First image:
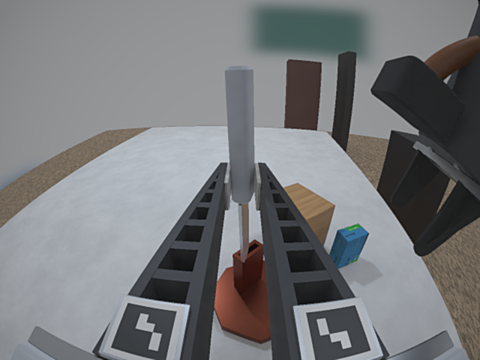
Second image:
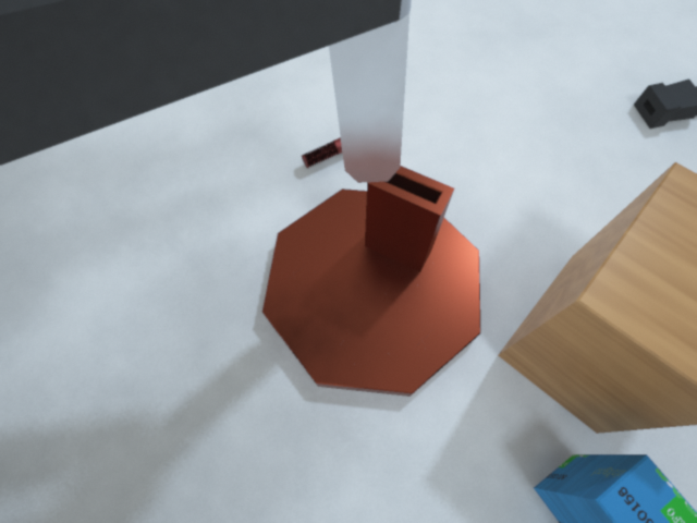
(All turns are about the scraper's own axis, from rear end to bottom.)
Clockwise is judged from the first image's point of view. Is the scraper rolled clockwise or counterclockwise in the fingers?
clockwise
